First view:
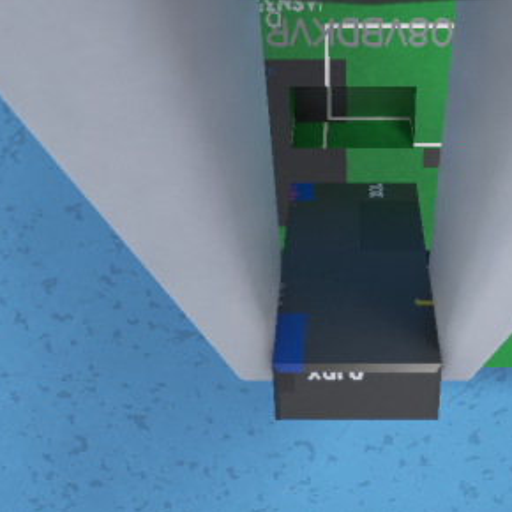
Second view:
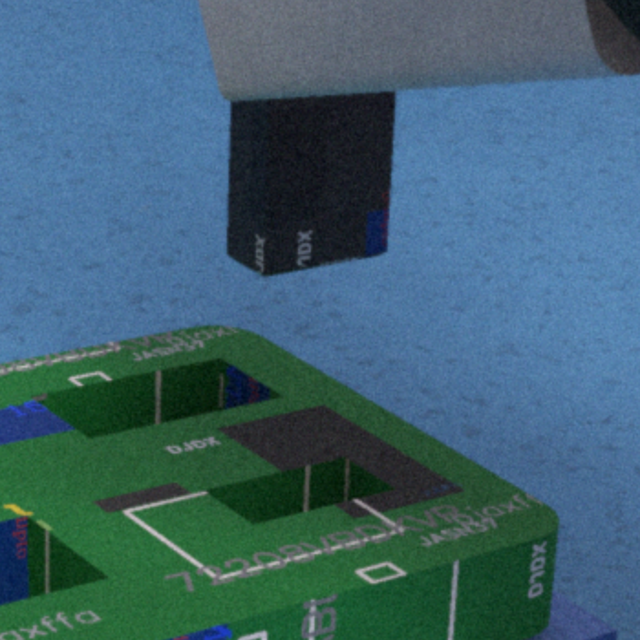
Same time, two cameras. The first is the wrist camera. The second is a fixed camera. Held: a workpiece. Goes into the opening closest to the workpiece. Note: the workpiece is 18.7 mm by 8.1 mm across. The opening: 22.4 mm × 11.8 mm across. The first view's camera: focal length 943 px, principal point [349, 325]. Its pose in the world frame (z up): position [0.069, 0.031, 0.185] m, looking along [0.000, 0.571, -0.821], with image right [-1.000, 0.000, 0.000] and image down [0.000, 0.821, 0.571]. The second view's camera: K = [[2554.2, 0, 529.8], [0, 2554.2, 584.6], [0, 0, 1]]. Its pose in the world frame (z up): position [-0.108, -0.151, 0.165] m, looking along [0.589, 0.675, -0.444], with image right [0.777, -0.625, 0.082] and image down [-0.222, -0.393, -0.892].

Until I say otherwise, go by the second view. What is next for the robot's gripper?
It's lined up and straight, so guide it straight in.

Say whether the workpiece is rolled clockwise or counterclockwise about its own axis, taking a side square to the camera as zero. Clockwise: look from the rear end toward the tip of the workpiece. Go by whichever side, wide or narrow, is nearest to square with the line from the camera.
Counterclockwise
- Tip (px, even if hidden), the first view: [353, 204]
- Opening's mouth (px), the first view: [352, 118]
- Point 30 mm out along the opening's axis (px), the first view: [353, 195]
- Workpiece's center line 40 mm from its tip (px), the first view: [356, 363]
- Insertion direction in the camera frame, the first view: [0.00, -0.57, 0.82]
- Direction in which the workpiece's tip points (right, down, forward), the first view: [-0.01, -0.57, 0.82]
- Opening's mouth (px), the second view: [300, 489]
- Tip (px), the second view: [307, 258]
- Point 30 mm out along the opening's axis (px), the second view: [310, 271]
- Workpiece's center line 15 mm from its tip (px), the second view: [312, 142]
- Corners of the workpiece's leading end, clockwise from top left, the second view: [234, 260], [348, 239], [379, 255], [264, 277]
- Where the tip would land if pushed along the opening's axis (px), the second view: [296, 487]
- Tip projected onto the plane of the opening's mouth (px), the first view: [352, 122]
